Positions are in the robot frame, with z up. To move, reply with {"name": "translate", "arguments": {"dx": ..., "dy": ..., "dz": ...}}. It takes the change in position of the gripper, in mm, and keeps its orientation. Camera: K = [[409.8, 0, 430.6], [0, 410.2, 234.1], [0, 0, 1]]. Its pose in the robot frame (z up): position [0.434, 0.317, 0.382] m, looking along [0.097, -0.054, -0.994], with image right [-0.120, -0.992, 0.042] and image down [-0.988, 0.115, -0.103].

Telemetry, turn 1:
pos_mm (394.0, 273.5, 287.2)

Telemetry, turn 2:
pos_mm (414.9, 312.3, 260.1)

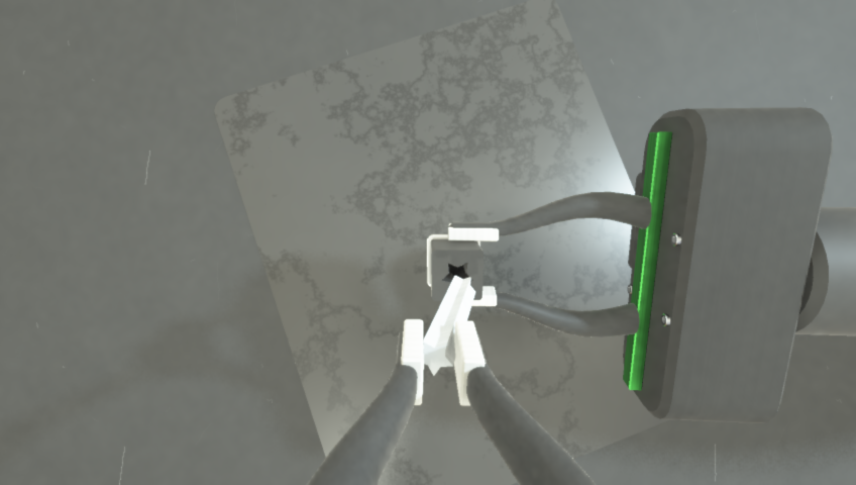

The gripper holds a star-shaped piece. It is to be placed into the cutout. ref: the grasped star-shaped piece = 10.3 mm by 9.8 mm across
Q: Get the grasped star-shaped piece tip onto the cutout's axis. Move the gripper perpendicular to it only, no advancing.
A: {"name": "translate", "arguments": {"dx": 0.9, "dy": 0.9, "dz": 0.3}}
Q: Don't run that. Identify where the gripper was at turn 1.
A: (394.0, 273.5, 287.2)
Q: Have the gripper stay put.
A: {"name": "translate", "arguments": {"dx": 0.0, "dy": 0.0, "dz": 0.0}}
